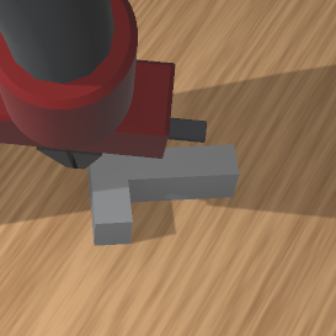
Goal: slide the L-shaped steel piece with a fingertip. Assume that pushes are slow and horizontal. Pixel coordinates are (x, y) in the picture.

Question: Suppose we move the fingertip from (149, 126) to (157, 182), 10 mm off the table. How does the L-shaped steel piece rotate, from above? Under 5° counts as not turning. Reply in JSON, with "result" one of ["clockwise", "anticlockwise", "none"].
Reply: {"result": "clockwise"}
